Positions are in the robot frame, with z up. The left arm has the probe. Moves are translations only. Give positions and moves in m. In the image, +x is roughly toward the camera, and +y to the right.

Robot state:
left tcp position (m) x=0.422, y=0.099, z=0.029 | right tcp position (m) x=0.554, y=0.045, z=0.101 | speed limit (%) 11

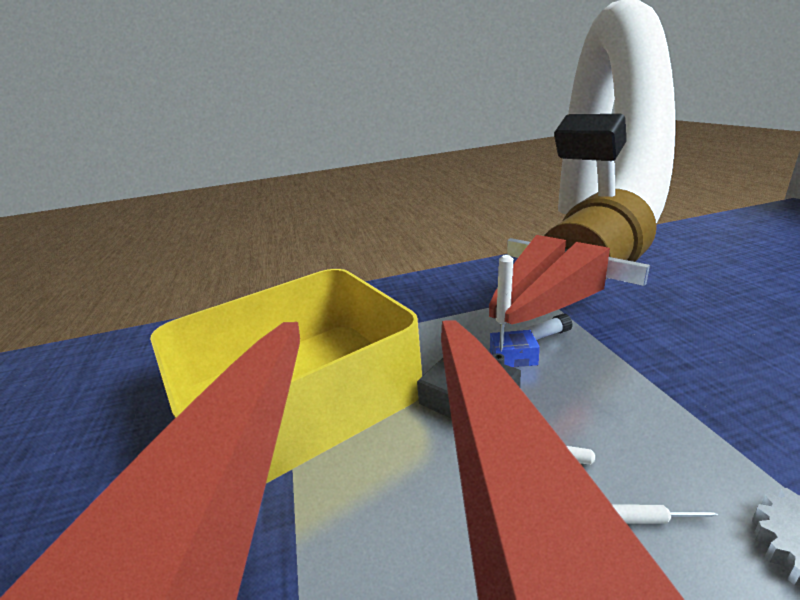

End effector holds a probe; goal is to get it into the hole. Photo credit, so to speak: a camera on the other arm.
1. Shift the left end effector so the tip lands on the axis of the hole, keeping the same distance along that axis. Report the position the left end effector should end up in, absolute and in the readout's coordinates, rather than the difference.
x=0.426, y=0.097, z=0.029

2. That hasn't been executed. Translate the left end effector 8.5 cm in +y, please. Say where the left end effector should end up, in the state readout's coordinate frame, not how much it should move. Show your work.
Now at x=0.422, y=0.099, z=0.029
Move by x=0.000, y=0.085, z=0.000
x: 0.422 + 0.000 = 0.422
y: 0.099 + 0.085 = 0.184
z: 0.029 + 0.000 = 0.029
=> x=0.422, y=0.184, z=0.029
